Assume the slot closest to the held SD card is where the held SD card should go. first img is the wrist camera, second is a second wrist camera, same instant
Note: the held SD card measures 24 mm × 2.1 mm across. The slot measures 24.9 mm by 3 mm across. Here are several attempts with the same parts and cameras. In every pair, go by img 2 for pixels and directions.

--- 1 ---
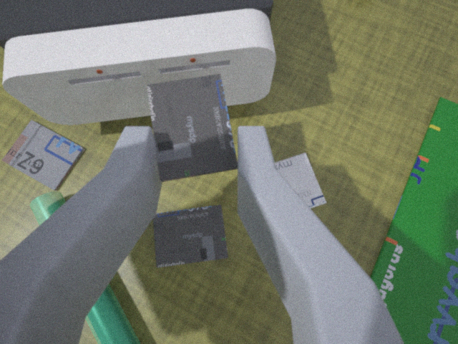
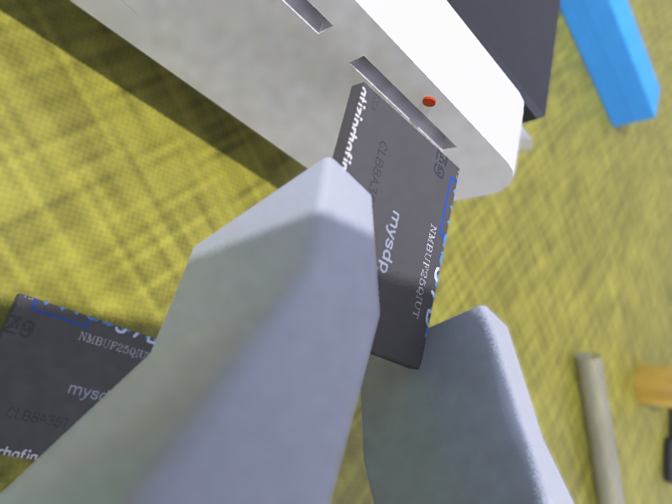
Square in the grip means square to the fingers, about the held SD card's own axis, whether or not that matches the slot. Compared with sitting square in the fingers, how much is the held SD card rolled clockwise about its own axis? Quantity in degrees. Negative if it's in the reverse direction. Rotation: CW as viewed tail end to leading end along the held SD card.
3

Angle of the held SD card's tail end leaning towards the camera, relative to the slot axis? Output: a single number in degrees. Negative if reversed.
-4

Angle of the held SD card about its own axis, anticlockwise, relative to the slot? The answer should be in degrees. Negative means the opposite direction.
-2

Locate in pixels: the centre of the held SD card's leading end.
(411, 130)

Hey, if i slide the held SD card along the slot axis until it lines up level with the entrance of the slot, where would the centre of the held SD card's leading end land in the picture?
(421, 85)

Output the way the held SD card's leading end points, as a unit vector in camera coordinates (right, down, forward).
[0.24, -0.93, 0.27]

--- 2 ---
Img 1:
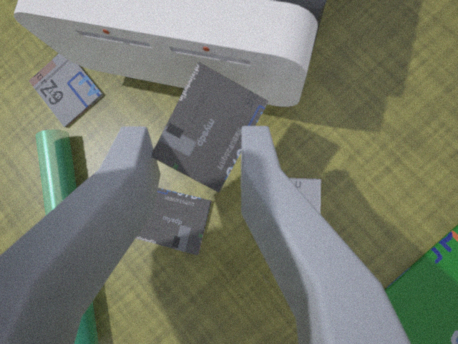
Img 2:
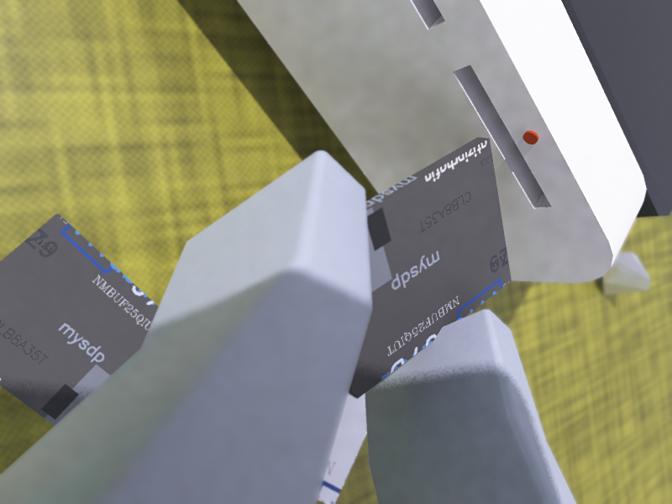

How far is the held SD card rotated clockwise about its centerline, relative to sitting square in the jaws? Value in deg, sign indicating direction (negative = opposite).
2

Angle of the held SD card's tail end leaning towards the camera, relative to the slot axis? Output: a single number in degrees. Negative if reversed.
3

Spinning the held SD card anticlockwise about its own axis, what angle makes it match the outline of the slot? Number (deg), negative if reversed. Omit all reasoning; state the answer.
13

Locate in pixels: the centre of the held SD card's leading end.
(496, 212)

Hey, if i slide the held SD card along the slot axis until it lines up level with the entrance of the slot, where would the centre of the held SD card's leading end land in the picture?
(511, 190)

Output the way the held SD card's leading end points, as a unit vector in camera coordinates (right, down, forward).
[0.79, -0.47, 0.39]

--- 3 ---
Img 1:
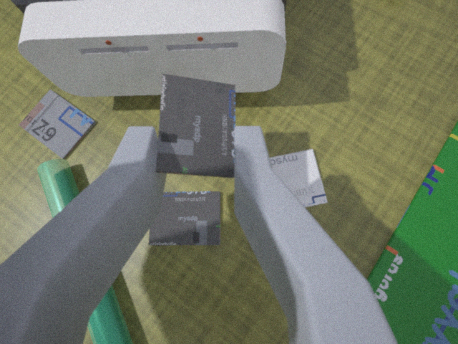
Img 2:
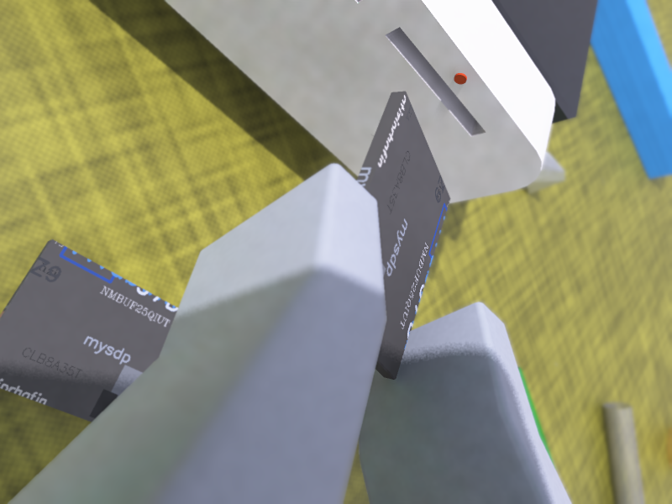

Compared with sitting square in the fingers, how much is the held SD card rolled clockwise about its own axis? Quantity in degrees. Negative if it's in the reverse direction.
17

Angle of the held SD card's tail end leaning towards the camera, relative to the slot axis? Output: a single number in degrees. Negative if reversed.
0

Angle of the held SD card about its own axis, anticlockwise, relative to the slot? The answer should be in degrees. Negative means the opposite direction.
-19

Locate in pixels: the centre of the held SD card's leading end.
(424, 150)

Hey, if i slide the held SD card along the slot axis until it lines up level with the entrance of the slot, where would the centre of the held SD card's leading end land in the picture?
(447, 82)

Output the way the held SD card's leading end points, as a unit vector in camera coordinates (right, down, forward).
[0.34, -0.85, 0.41]

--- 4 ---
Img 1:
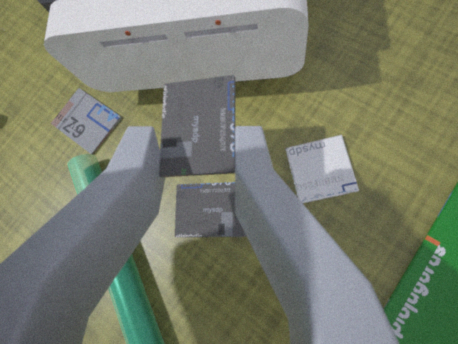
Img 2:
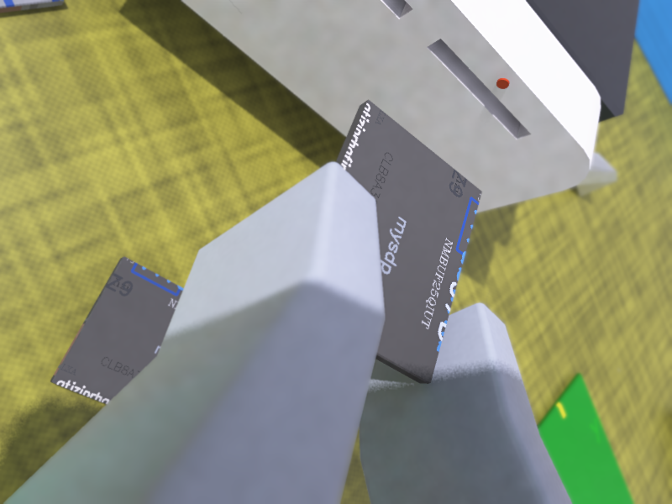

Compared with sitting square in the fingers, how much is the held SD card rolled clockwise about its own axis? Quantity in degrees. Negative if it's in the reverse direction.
-12

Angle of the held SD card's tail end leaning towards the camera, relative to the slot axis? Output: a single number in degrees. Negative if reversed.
0

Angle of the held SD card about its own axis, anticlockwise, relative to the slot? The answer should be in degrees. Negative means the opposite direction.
4

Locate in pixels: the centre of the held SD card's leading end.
(424, 149)

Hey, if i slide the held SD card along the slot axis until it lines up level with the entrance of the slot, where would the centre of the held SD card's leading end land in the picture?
(452, 66)

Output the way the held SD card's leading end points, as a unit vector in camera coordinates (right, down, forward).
[0.33, -0.85, 0.41]

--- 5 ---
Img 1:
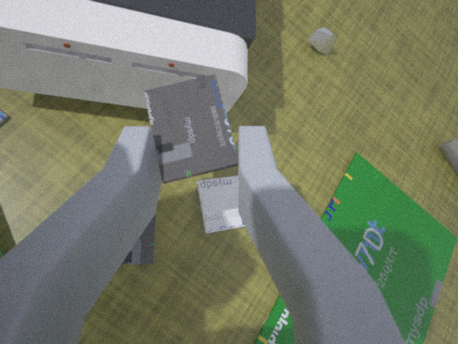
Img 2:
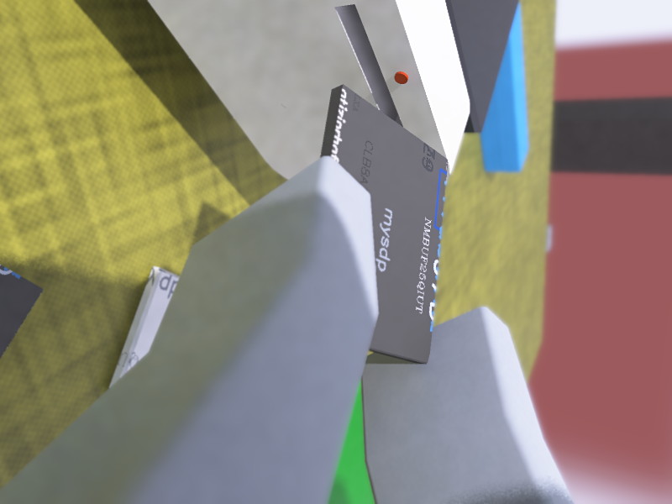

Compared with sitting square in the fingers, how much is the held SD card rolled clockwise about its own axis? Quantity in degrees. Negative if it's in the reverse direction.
0

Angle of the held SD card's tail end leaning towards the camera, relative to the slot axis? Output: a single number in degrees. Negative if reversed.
-8

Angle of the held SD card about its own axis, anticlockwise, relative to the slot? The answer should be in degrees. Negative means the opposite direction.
19

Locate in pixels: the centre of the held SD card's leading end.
(395, 126)

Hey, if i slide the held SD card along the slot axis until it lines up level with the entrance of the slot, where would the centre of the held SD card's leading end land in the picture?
(408, 93)

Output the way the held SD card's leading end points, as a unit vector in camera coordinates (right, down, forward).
[0.15, -0.95, 0.28]
